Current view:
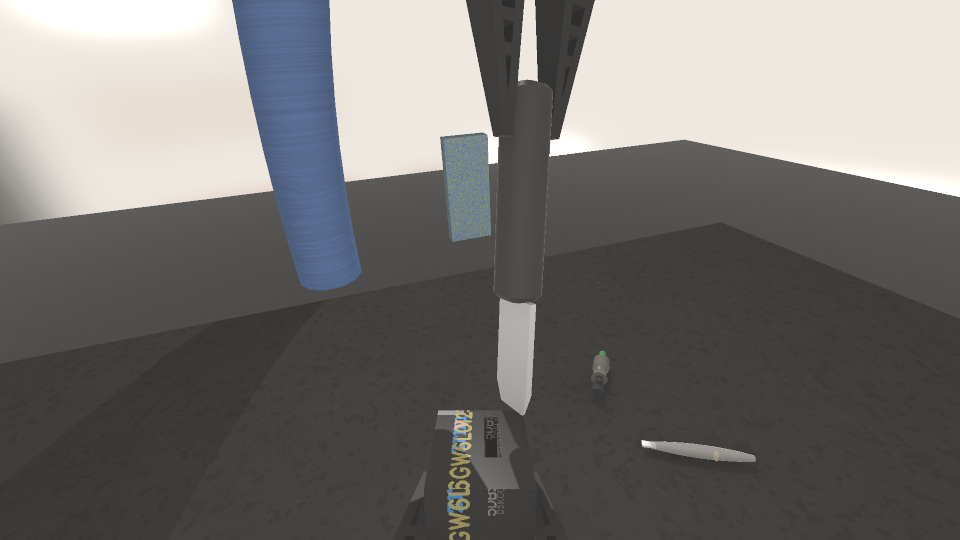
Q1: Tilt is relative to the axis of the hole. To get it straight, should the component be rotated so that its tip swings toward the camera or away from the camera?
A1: Away from the camera
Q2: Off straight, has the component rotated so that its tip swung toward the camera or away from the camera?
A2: Toward the camera
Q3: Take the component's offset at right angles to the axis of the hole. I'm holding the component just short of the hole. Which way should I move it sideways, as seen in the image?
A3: Left.
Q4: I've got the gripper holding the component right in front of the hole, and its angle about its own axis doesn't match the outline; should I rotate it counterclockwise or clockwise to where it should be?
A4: Rotate it 31° clockwise.
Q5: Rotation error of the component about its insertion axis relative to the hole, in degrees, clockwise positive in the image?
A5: -31
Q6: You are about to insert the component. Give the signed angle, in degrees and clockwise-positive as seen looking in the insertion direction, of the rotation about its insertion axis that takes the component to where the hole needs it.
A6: +31°
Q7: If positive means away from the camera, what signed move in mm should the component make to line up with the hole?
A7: -16 mm
